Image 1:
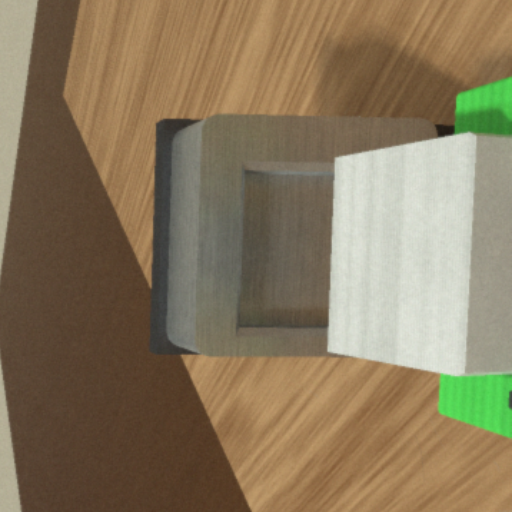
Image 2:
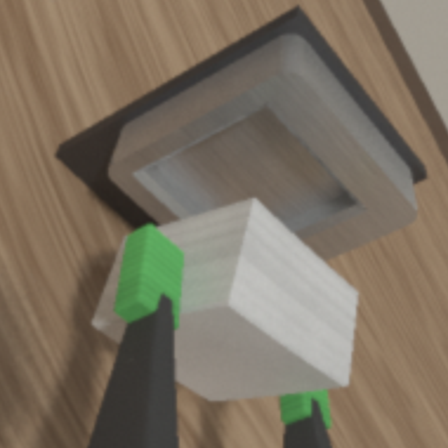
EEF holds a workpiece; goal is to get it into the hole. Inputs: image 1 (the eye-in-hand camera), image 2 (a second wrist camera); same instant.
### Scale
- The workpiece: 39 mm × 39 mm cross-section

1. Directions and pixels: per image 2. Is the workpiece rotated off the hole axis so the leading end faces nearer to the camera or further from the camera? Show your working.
If it were straight, the workpiece would be seen about 52° from end-on
It's seen about 59° from end-on
Its back end leans 59 - 52 = 7° further from the camera, so its leading end points nearer to the camera
Answer: Nearer
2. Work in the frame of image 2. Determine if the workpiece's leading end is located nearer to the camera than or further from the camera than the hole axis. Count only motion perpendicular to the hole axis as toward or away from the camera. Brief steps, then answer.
Image 2: leading end at (240,265), hole at (250,194)
Image 1: leading end at (406,256), hole at (323,250)
Let g be the gap along the axis, d the offset away from image 2's camera, and s the offset to the right in image 2
s ≈ -0.8 mm
In image 2 it looks 16.7 mm out along the axis: 0.71 g + 0.7 d = 16.7
In image 1 it looks 1.3 mm across the axis (down is positive): -0.74 d - 0.67 s = 1.3
Solving: g = 24.5 mm, d = -1.0 mm
Answer: Nearer
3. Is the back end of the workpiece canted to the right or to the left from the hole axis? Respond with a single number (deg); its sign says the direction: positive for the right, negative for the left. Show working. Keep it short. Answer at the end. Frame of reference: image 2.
Leading end at (240,265)
20 mm back along its center line: (222,340)
If it were straight, that would be at (234,336)
The difference has a component of 11.6 px to the left
At about 4.78 px/mm, that's 11.6 / 4.78 = 2.4 mm
Its back end leans asin(2.4 / 20) = 7° that way, so its leading end points to the right
Answer: -7
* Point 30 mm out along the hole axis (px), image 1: (431,249)
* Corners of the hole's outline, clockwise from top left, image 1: (249,169), (403,172), (395,329), (243,328)
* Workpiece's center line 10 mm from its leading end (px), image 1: (458,256)
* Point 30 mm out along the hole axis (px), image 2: (242,287)
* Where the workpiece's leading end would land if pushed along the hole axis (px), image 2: (247,191)
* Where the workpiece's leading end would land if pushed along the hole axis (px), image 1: (323,255)
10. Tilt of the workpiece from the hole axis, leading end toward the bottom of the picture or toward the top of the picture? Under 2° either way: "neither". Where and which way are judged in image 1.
neither
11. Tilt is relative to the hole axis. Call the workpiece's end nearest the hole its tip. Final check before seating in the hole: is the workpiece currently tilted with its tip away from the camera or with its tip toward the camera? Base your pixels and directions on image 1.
It is tilted with its tip 10° toward the camera.
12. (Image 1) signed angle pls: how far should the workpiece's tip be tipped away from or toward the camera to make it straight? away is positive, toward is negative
+10°
